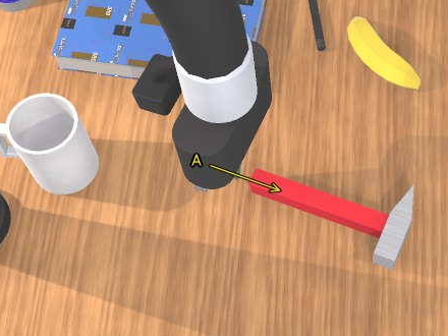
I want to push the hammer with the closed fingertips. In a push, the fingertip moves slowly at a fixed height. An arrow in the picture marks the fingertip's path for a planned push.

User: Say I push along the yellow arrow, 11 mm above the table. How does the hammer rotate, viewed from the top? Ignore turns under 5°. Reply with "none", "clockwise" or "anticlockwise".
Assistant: none

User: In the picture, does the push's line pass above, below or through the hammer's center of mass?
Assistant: Through it

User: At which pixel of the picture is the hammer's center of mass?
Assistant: (387, 229)

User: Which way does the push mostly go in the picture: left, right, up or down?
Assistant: right

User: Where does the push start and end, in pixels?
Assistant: From (210, 165) to (279, 190)
